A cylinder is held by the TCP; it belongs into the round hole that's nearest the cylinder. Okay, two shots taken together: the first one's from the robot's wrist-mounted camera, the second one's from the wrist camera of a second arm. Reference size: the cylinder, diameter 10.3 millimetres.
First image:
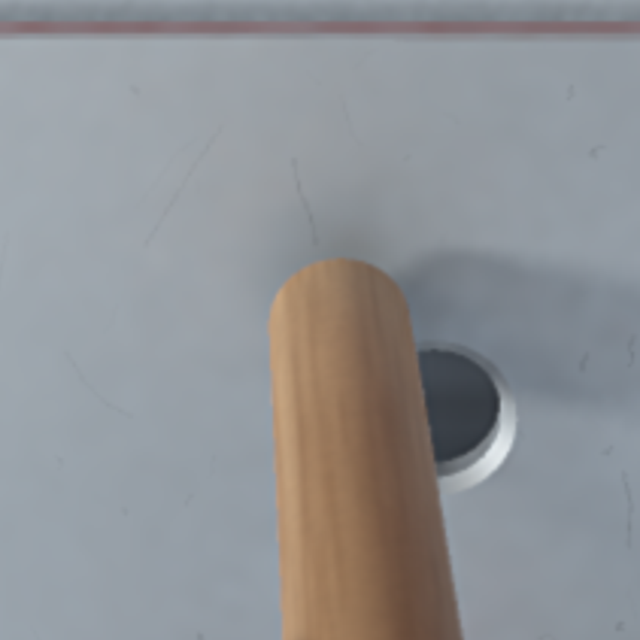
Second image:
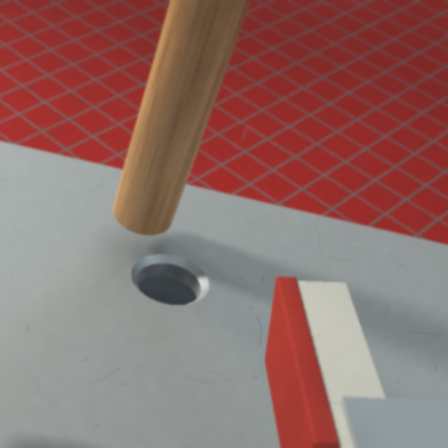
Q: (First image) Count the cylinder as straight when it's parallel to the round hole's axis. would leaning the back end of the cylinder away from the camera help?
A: no
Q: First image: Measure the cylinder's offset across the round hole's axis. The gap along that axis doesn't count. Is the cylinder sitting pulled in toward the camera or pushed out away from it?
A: Pulled in toward the camera, 9.1 mm.
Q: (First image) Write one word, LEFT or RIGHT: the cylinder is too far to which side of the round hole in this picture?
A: LEFT
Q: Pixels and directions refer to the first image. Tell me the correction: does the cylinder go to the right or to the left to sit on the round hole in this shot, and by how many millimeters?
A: To the right, 7.4 millimeters
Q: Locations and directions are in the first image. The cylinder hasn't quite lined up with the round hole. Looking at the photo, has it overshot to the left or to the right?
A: It has overshot to the left.
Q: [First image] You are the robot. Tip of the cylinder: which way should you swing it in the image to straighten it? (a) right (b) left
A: a
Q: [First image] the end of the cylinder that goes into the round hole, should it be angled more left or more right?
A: right
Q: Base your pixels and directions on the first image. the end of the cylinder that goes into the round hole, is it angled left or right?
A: left
